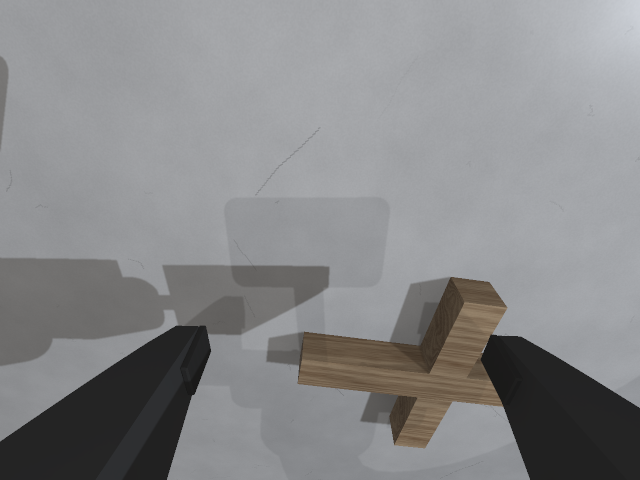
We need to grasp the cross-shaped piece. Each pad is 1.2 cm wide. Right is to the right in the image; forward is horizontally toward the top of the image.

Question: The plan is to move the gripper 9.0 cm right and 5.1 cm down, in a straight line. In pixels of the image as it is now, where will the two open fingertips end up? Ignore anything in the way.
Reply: (430, 258) and (629, 265)

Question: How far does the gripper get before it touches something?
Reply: All the way

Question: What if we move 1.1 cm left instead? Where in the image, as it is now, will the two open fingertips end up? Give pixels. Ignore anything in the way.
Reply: (177, 337) and (452, 346)

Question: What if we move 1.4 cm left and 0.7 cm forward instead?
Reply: (164, 321) and (448, 330)

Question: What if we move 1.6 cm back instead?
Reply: (216, 369) and (473, 377)

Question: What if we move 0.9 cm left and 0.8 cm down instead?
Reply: (192, 321) and (451, 329)

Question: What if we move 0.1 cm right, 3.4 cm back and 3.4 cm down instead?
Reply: (244, 333) and (438, 339)

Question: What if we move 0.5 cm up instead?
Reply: (204, 350) and (491, 359)
